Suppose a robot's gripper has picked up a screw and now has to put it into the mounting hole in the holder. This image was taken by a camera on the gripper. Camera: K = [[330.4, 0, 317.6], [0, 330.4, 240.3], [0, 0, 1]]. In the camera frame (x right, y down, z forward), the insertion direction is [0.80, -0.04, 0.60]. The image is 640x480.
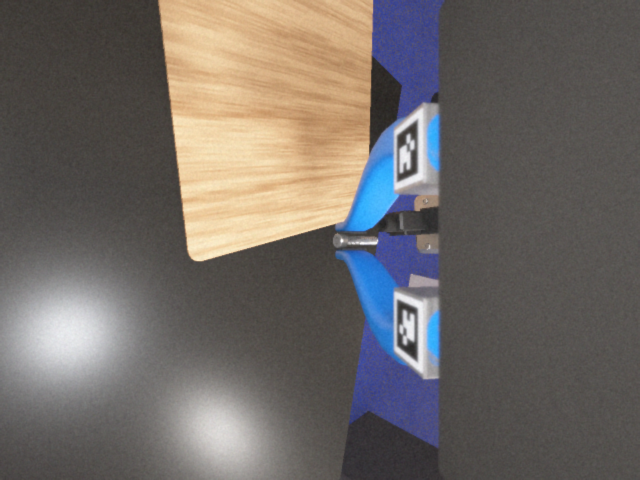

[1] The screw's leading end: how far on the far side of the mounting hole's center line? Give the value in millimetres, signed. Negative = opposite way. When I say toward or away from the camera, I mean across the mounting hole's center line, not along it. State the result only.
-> -0.6
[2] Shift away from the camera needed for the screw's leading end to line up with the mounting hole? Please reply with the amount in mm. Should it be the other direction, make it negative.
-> 0.6
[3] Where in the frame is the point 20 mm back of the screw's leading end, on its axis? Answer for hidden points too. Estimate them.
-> (350, 240)
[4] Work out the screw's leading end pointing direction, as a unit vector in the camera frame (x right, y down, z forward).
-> [0.79, 0.00, 0.61]
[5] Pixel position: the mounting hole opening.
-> (382, 223)
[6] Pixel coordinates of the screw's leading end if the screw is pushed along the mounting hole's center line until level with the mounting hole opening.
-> (383, 240)
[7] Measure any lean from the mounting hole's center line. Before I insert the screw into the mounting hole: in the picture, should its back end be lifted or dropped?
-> Dropped
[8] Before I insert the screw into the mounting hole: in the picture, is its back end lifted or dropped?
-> Lifted
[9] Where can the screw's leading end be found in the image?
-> (375, 240)
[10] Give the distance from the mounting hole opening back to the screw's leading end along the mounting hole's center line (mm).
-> 7.1
